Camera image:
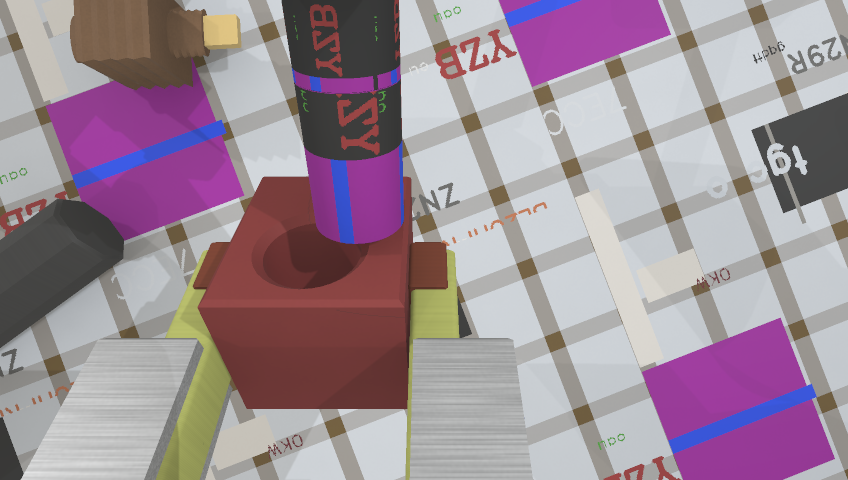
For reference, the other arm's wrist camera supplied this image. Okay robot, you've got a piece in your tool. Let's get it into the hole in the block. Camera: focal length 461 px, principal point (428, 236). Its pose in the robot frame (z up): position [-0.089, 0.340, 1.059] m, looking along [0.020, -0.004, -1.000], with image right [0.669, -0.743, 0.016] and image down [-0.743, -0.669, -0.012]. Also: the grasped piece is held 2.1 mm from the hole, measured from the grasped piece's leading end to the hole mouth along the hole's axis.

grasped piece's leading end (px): (360, 219)
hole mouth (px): (311, 246)
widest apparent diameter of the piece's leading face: 88 px
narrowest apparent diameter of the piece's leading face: 47 px
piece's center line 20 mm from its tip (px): (353, 141)
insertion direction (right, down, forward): [0.00, 0.76, 0.65]
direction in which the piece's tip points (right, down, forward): [-0.01, 0.82, 0.57]
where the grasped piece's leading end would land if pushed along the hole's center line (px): (361, 226)

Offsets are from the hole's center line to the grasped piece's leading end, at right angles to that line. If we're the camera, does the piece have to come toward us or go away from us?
toward us

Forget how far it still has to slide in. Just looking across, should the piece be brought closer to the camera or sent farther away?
closer

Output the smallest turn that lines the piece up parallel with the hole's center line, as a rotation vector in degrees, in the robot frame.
[3, -4, 1]

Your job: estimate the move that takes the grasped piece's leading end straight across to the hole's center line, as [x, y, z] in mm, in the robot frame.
[-10.9, 4.7, 5.5]

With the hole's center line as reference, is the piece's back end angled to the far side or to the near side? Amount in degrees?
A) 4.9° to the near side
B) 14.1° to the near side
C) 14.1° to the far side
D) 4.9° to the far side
D

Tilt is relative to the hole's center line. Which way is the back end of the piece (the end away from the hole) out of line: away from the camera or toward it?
Away from the camera
